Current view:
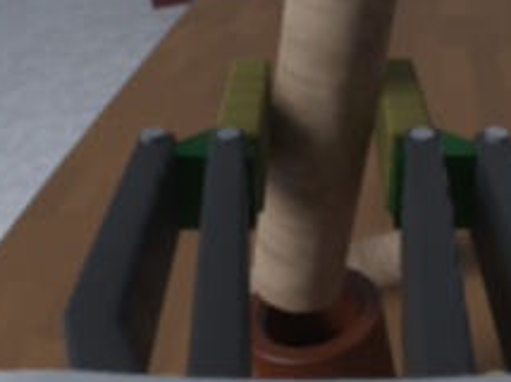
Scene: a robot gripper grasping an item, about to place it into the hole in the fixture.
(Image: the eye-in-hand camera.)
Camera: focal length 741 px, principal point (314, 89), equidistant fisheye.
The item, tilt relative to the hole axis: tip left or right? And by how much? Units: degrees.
18.4 deg left
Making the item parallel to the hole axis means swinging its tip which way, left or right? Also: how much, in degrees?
18.4 deg right
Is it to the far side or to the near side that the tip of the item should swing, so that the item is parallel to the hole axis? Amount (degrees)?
4.3 deg to the near side
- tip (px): (297, 281)
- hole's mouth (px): (309, 309)
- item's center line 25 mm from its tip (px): (308, 208)
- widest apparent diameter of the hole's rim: 96 px
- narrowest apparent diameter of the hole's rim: 62 px
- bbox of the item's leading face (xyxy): [252, 253, 341, 311]
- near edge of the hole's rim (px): (318, 340)
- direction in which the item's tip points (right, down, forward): [-0.13, 0.89, 0.43]
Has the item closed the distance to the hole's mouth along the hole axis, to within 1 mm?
no
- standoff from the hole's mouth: 11.0 mm
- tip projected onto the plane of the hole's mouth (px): (305, 310)
